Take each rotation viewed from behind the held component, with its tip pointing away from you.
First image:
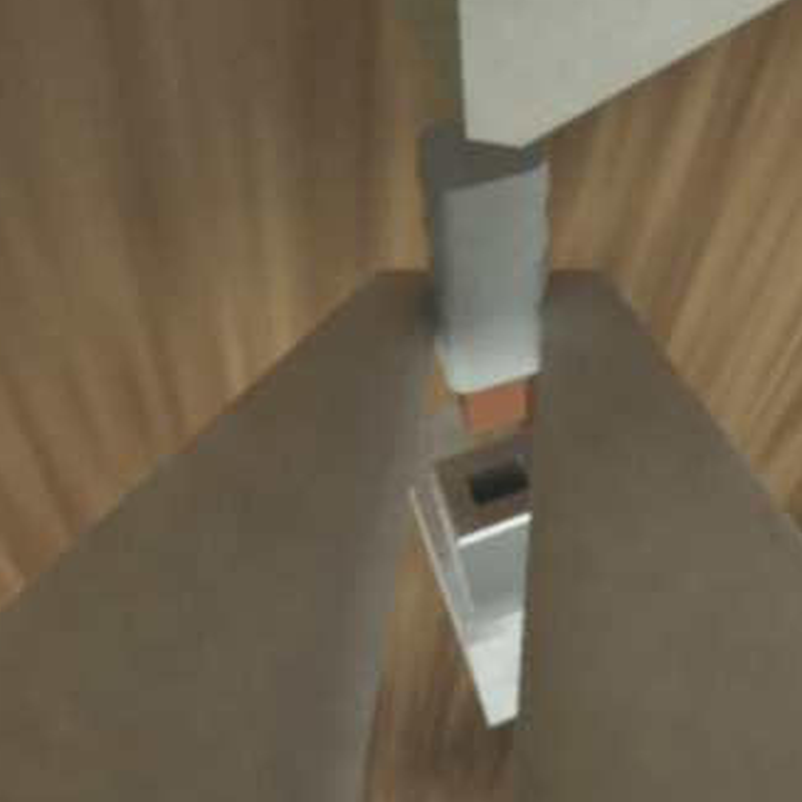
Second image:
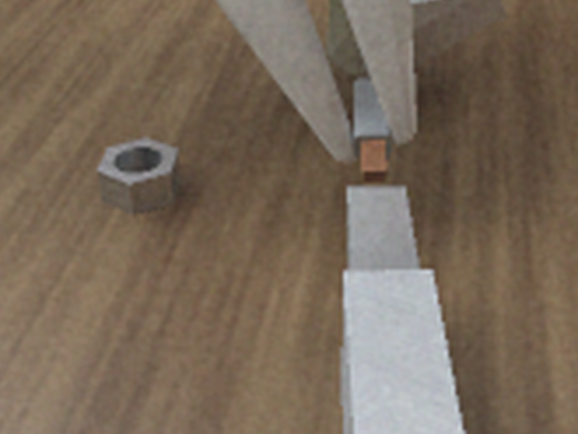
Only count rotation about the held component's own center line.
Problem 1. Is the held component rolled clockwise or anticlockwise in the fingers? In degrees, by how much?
20 degrees anticlockwise
